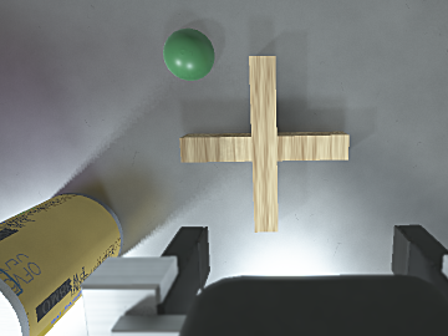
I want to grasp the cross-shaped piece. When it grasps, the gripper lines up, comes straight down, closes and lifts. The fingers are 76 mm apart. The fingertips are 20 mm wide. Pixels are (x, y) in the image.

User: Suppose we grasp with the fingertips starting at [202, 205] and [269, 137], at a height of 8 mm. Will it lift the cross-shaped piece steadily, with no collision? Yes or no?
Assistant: No
